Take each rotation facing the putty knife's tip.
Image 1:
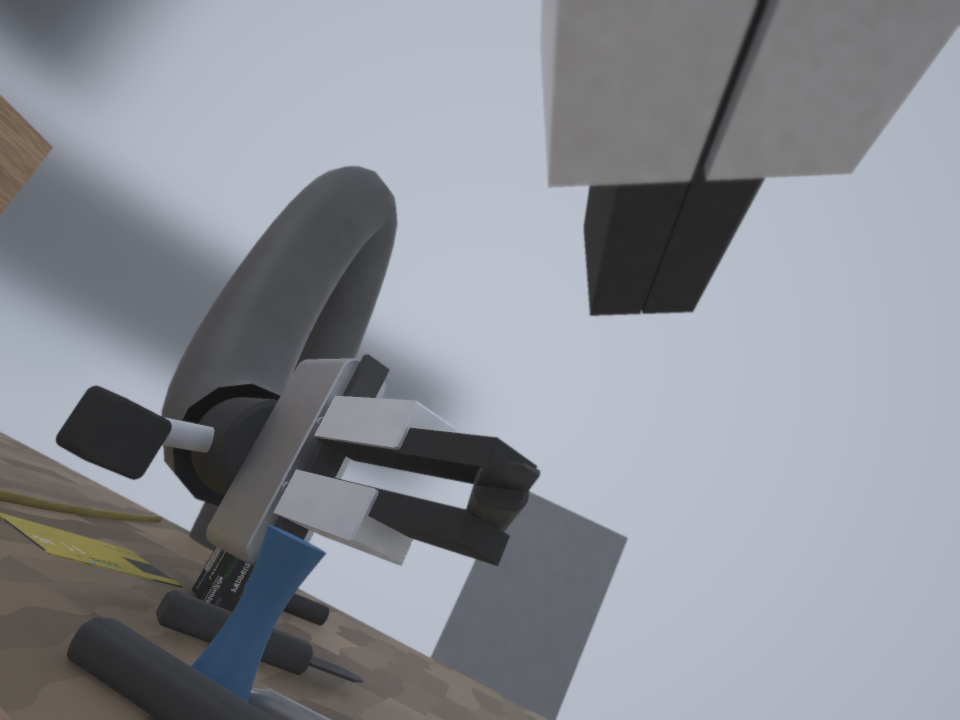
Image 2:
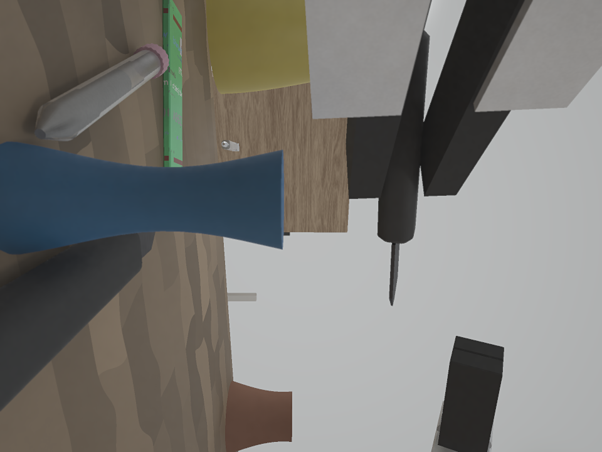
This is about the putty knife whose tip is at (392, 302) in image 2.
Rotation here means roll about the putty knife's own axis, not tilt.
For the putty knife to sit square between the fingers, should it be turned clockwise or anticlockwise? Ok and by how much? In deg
Clockwise, 17°
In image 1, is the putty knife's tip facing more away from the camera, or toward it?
Toward
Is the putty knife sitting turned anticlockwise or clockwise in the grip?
Anticlockwise
